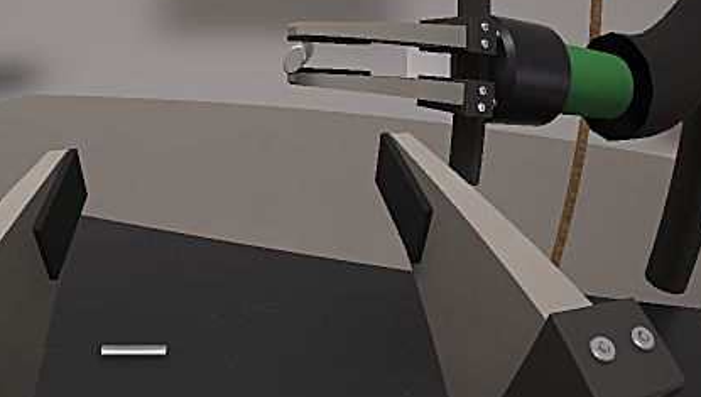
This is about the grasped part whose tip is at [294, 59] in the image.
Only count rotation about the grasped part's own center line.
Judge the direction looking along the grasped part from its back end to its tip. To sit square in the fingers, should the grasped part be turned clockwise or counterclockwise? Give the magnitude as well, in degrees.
26.4 degrees clockwise
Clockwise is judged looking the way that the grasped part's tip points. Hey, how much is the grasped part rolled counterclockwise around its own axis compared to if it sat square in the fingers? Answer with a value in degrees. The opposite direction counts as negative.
26.4
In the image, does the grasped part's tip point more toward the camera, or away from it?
Toward
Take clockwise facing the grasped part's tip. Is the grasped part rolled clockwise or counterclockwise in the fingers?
Clockwise
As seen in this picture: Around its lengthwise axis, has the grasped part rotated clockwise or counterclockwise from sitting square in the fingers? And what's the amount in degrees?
26.4 degrees clockwise
